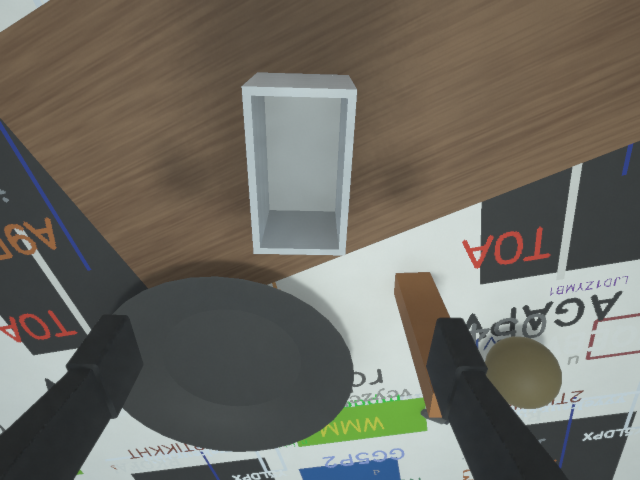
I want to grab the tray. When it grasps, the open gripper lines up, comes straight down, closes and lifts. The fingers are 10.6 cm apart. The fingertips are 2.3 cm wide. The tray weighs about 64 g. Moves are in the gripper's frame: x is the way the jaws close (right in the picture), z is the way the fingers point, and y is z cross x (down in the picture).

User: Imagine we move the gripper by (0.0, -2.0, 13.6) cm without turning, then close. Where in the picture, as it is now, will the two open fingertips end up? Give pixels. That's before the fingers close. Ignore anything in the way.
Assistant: (216, 163) and (380, 165)

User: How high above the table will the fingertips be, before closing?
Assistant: 0.7 cm

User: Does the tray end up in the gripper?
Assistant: Yes
